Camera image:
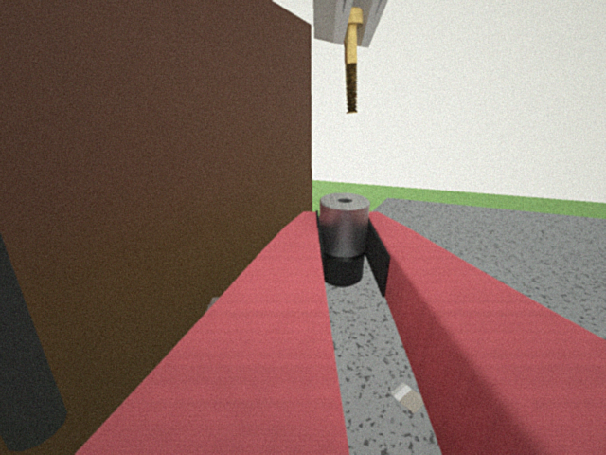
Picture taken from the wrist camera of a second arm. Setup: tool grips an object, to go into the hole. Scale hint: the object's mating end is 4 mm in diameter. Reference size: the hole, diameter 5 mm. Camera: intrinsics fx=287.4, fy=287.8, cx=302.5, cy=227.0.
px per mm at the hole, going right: 2.9
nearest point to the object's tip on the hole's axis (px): x=350, y=114
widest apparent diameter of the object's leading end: 13 px
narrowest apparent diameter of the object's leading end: 0 px

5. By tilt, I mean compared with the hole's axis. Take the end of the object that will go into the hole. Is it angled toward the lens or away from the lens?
Toward the lens

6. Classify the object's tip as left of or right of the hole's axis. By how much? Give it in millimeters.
right, 1 mm
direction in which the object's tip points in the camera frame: [0.08, 0.94, 0.32]

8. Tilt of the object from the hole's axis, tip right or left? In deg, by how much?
right, 5°

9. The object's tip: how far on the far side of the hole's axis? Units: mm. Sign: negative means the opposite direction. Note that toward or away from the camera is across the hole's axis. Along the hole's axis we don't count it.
5

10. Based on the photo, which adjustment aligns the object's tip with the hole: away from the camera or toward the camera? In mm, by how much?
toward, 5 mm
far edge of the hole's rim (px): x=344, y=197
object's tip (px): x=351, y=113
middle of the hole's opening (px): x=344, y=200
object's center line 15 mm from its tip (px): x=350, y=60
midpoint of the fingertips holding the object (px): x=341, y=43
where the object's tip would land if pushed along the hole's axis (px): x=346, y=195
